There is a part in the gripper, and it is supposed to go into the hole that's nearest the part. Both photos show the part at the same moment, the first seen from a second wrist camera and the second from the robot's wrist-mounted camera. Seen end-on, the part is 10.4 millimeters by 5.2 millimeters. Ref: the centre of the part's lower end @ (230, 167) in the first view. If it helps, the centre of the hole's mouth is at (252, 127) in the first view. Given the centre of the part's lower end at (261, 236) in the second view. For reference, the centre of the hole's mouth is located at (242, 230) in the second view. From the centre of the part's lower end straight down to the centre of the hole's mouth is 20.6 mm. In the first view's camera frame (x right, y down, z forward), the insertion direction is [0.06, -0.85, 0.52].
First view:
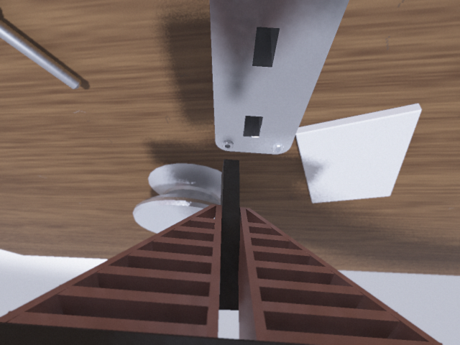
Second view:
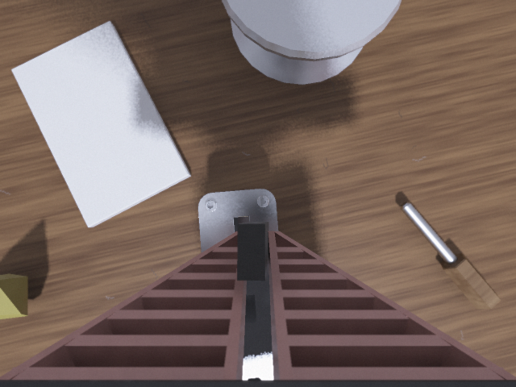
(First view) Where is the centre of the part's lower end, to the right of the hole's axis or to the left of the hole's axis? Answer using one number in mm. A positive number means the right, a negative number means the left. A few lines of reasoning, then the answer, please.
Tip at (230, 167), hole at (252, 127)
Gap along the axis ≈ 20.6 mm
Pushed straight in, it lands at (233, 123)
Its miss has a component of 19.4 px to the left
Scale that way ≈ 2.51 px/mm
Offset = 19.4 / 2.51 = 7.7 mm
=> -7.7

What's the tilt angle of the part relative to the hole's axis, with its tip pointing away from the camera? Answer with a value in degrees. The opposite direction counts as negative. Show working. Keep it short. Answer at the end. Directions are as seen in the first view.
Tip at (230, 167)
30 mm back along its center line: (228, 256)
If it were straight, that would be at (223, 255)
The difference has a component of 1.0 px further from the camera
At about 0.78 px/mm, that's 1.0 / 0.78 = 1.3 mm
Its rear end leans asin(1.3 / 30) = 2° that way, so its tip points nearer to the camera
=> -2

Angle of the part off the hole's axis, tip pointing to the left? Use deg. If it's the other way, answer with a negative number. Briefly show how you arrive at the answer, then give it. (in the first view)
Tip at (230, 167)
30 mm back along its center line: (228, 256)
If it were straight, that would be at (223, 255)
The difference has a component of 5.3 px to the right
At about 3.45 px/mm, that's 5.3 / 3.45 = 1.5 mm
Its rear end leans asin(1.5 / 30) = 3° that way, so its tip points to the left
=> 3

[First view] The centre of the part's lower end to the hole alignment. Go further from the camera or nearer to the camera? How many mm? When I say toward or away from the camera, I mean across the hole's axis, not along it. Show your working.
Tip at (230, 167), hole at (252, 127)
Gap along the axis ≈ 20.6 mm
Pushed straight in, it lands at (233, 123)
Its miss has a component of 2.4 px nearer to the camera
Scale that way ≈ 1.73 px/mm
Offset = 2.4 / 1.73 = 1.4 mm
=> Further, 1.4 mm

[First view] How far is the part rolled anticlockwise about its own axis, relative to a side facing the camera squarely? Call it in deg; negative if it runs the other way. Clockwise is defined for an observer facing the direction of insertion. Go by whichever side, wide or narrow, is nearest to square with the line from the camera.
-6

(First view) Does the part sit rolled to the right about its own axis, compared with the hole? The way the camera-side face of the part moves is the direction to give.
Yes
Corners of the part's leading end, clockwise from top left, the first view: (223, 159), (239, 160), (235, 174), (221, 173)
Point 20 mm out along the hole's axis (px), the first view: (251, 169)
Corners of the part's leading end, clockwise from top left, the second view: (253, 221), (268, 221), (268, 251), (253, 251)
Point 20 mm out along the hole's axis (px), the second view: (238, 235)
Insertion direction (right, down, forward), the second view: [0.00, 0.06, 1.00]
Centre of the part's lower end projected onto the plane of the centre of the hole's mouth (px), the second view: (260, 231)

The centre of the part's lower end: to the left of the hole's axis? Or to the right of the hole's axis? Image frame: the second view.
Right

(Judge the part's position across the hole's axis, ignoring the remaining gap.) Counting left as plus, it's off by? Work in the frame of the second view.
-7.9 mm
